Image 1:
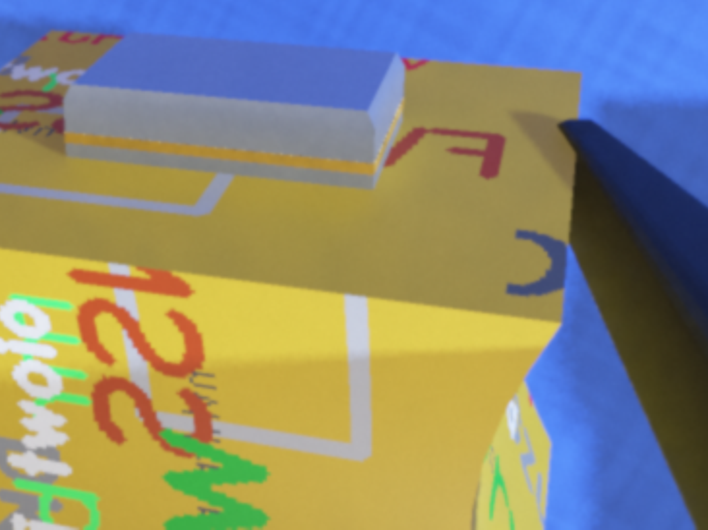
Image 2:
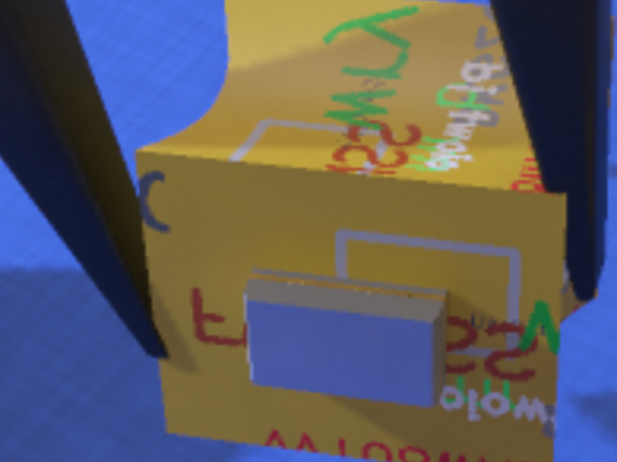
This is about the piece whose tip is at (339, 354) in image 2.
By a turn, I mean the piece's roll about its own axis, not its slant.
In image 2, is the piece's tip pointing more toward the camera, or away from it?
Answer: Toward
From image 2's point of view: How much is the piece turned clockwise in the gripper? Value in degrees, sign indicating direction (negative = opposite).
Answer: +16.9
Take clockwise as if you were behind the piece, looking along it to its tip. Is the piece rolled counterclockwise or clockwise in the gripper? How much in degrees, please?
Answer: Counterclockwise, 16.9°
